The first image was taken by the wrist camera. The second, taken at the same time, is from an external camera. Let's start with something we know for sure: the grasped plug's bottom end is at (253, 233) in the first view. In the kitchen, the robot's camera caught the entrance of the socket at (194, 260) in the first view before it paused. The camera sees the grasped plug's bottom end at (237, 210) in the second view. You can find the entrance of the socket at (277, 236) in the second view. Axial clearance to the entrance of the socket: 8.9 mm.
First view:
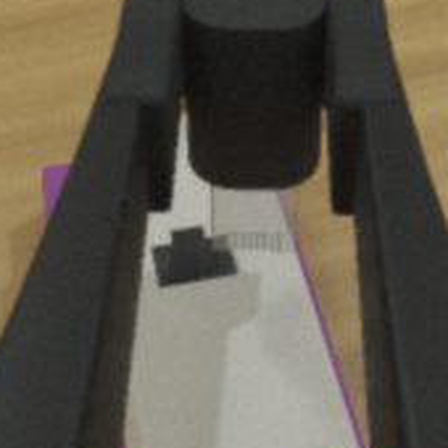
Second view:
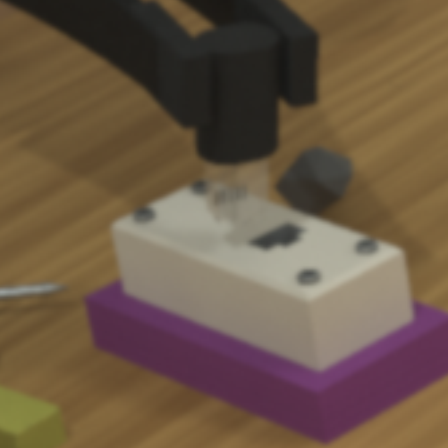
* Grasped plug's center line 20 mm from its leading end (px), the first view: (254, 129)
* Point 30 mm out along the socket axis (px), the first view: (211, 131)
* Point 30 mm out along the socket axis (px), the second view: (256, 113)
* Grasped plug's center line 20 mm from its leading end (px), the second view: (237, 130)
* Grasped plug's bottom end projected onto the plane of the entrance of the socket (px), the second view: (243, 246)
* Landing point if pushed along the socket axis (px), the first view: (247, 267)

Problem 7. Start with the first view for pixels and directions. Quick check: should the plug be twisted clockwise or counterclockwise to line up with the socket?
counterclockwise

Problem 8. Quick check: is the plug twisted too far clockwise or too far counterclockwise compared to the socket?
clockwise

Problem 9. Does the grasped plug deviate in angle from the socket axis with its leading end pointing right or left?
Right

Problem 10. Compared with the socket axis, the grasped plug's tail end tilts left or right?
Left

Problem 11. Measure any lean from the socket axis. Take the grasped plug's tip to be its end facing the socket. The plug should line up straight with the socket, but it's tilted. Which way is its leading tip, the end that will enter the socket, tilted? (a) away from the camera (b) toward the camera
b

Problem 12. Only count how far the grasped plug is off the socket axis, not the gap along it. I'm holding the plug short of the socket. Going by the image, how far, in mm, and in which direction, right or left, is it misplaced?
7.9 mm, right

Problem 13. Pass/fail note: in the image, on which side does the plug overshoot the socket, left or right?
Right

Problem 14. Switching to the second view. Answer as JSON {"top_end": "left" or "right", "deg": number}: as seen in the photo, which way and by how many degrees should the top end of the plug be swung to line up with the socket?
{"top_end": "left", "deg": 9}

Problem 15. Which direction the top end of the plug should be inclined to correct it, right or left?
It should be inclined to the left.

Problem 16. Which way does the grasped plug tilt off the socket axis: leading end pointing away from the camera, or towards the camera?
Away

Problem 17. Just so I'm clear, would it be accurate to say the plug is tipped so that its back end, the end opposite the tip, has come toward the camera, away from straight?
Yes
